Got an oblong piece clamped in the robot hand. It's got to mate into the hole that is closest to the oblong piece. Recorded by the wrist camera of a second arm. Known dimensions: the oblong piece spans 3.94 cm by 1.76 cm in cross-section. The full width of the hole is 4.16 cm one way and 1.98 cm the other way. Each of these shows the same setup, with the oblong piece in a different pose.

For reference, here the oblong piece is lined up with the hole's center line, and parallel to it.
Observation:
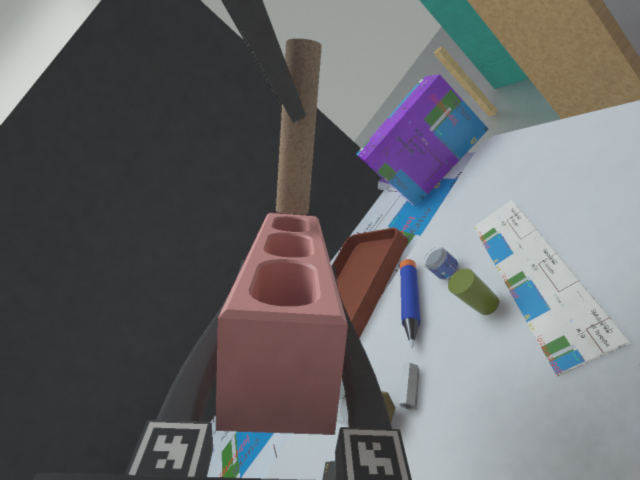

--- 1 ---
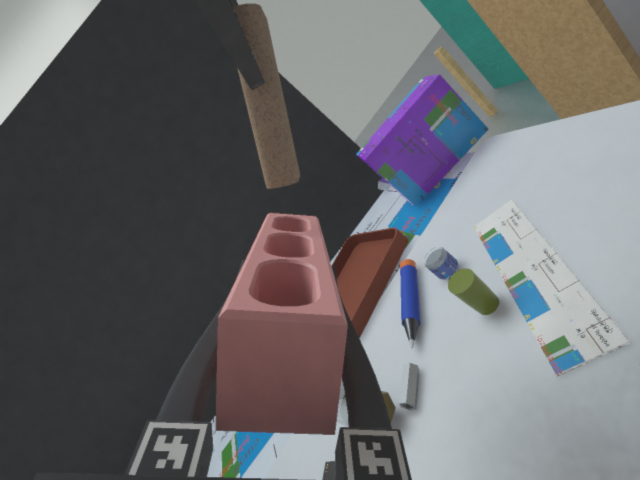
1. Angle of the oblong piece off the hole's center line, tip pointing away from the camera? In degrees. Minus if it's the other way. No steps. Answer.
3

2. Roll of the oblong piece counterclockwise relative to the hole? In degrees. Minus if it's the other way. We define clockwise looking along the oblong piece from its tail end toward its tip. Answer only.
-3

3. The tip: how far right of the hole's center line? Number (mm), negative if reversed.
-6

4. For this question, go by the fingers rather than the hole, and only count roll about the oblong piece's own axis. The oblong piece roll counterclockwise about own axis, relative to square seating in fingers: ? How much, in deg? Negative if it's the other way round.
-1

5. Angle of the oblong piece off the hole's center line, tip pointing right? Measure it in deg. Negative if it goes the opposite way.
16

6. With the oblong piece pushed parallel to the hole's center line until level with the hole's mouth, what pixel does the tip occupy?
[281, 221]

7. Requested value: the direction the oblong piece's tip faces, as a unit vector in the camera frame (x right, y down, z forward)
[0.20, 0.93, 0.30]
